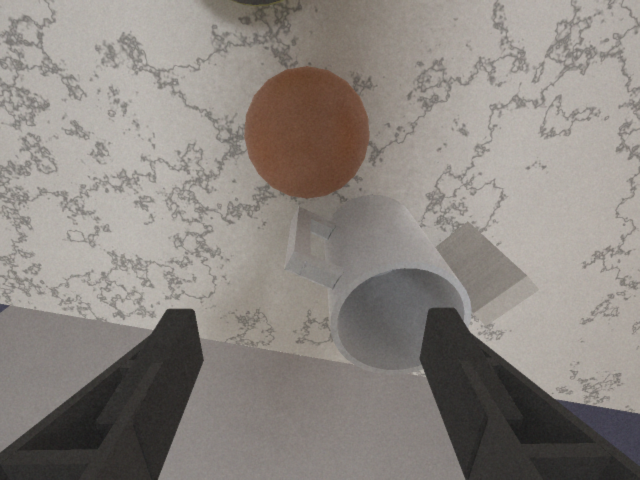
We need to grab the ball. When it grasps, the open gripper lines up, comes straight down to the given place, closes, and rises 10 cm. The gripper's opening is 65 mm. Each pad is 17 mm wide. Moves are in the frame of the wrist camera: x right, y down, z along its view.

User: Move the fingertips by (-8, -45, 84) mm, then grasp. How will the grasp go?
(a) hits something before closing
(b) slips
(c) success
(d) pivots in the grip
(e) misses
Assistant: e
